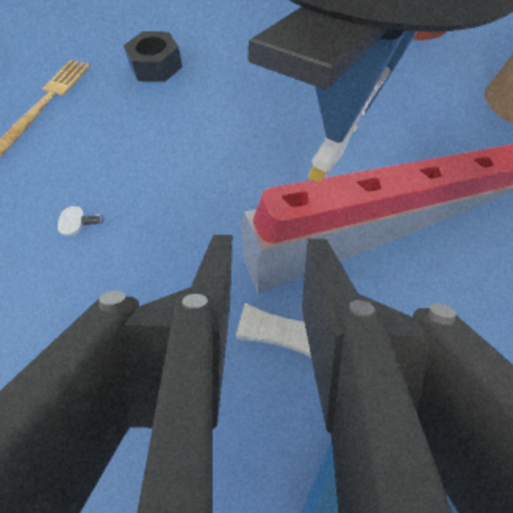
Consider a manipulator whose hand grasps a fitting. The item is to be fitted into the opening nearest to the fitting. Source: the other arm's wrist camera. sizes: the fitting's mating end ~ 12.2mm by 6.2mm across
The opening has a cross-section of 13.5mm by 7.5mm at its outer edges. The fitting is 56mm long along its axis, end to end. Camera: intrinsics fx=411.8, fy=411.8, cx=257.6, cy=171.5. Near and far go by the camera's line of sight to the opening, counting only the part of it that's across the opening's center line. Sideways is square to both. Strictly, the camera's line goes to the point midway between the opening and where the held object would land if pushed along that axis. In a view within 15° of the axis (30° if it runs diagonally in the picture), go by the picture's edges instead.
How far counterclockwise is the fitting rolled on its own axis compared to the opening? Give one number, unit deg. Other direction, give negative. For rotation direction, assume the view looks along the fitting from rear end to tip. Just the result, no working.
34

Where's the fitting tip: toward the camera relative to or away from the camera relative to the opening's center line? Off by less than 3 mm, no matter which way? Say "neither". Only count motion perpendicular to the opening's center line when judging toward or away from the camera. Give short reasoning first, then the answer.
Tip at (317, 175), opening at (297, 199)
Gap along the axis ≈ 9.9 mm
Pushed straight in, it lands at (310, 189)
Its miss has a component of 14.6 px away from the camera
Scale that way ≈ 1.59 px/mm
Offset = 14.6 / 1.59 = 9.2 mm
So: away

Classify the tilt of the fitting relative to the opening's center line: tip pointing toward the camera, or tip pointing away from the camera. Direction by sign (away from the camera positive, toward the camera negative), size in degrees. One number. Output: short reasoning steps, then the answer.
Tip at (317, 175)
20 mm back along its center line: (334, 145)
If it were straight, that would be at (333, 144)
The difference has a component of 1.1 px toward the camera
At about 1.53 px/mm, that's 1.1 / 1.53 = 0.7 mm
Its rear end leans asin(0.7 / 20) = 2° that way, so its tip points away from the camera
So: 2

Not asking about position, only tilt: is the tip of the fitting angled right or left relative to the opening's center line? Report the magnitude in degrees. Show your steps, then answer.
Tip at (317, 175)
20 mm back along its center line: (334, 145)
If it were straight, that would be at (333, 144)
The difference has a component of 0.7 px right
At about 2.47 px/mm, that's 0.7 / 2.47 = 0.3 mm
Its rear end leans asin(0.3 / 20) = 1° that way, so its tip points left
So: 1° left

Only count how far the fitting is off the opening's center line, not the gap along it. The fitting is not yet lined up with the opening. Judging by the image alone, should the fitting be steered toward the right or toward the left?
Toward the left

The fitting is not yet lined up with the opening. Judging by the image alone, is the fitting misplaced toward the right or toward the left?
Toward the right
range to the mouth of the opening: 18.5 cm
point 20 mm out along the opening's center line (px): (311, 169)
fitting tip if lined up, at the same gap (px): (304, 185)
